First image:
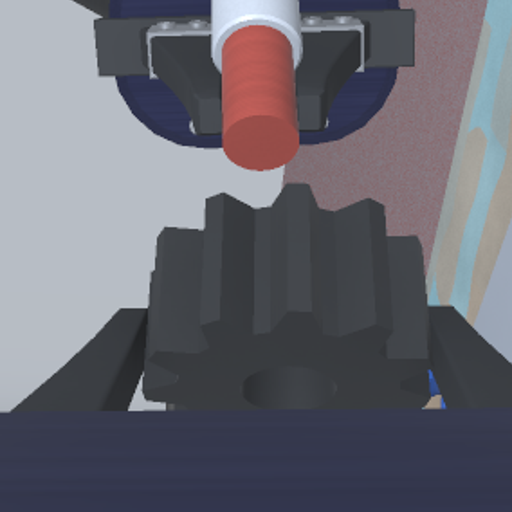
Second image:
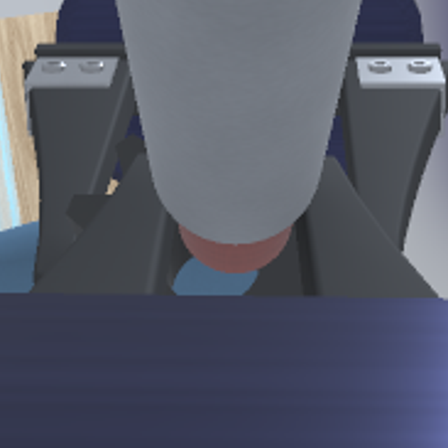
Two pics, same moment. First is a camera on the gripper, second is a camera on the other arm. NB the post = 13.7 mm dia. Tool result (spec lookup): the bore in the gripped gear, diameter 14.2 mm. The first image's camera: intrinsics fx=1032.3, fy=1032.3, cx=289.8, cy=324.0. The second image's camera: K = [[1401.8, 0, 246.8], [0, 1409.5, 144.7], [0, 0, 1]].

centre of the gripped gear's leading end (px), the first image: x=287, y=270
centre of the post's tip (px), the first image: x=261, y=143
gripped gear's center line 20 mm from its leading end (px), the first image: x=288, y=380
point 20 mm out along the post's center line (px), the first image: x=264, y=228
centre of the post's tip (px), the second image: x=235, y=216
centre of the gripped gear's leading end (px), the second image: x=210, y=256
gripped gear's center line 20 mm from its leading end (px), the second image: x=217, y=291
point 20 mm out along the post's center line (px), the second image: x=234, y=251
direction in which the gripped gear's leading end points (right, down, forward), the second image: [-0.03, -0.35, -0.94]
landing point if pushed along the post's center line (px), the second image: x=207, y=204
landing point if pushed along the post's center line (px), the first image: x=279, y=137
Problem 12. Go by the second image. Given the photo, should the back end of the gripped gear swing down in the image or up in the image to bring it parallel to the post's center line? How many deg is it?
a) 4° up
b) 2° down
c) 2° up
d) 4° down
a
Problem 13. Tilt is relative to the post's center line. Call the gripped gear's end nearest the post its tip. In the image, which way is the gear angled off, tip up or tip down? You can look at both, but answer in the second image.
Tip up
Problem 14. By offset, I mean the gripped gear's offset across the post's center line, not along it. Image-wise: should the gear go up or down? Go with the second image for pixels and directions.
Down
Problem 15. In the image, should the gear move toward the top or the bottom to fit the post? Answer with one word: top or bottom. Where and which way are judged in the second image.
bottom
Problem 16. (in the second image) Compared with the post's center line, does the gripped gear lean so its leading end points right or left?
left
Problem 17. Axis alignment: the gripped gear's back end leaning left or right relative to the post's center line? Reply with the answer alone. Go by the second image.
right
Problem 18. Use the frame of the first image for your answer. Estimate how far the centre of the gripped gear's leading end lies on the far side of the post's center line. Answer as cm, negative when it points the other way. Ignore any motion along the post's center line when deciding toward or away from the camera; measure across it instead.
-0.14
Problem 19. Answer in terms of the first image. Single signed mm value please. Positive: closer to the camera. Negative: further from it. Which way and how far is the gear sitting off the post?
1.4
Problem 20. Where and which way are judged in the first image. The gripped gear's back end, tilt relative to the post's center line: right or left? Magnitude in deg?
left, 2°
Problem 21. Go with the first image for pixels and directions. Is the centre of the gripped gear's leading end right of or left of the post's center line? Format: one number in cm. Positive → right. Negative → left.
0.34
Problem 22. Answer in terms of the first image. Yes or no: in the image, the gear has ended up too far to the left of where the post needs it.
No
